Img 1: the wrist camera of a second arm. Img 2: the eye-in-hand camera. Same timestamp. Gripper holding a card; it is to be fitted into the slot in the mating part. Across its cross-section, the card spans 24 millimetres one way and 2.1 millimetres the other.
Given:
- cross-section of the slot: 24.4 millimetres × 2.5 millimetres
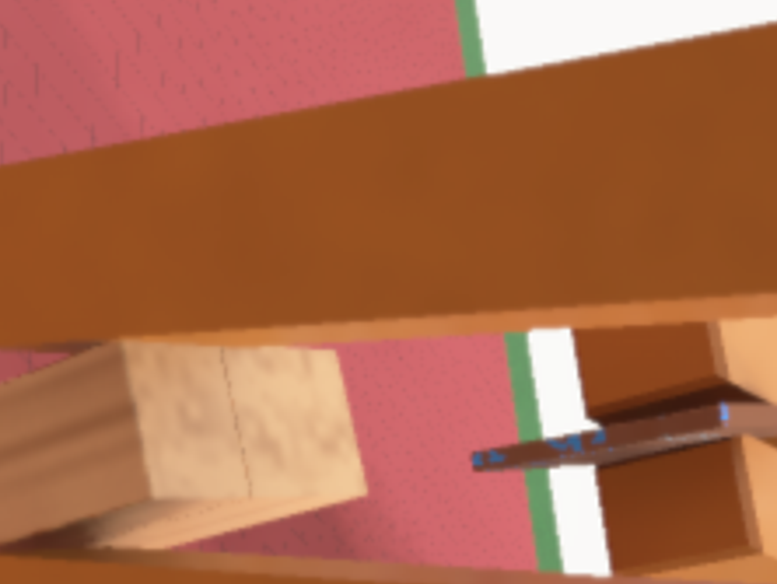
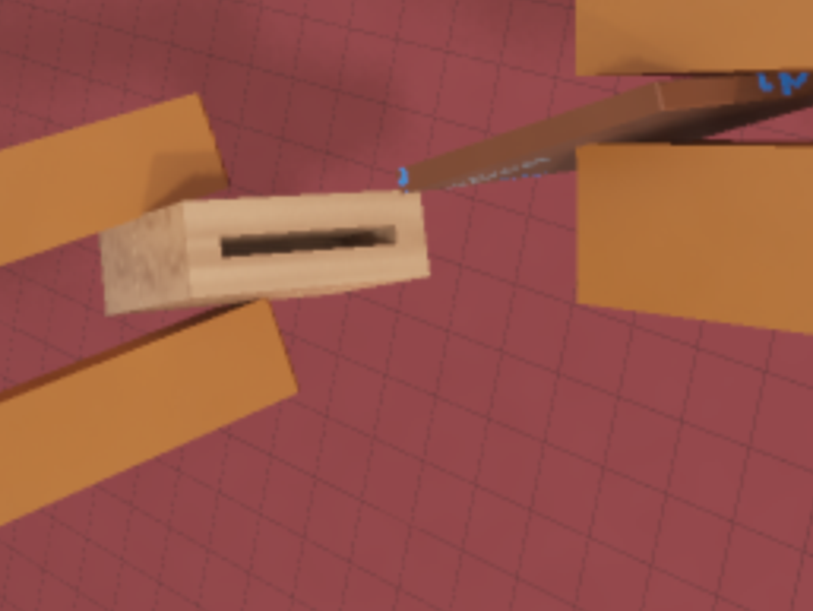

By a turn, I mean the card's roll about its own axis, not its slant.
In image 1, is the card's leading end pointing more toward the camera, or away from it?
toward

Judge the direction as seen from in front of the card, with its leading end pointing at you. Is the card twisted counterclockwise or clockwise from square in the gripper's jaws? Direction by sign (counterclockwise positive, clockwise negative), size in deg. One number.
-4

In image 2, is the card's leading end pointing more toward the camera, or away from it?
away

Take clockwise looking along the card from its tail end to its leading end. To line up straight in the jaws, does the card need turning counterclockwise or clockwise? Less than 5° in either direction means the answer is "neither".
neither
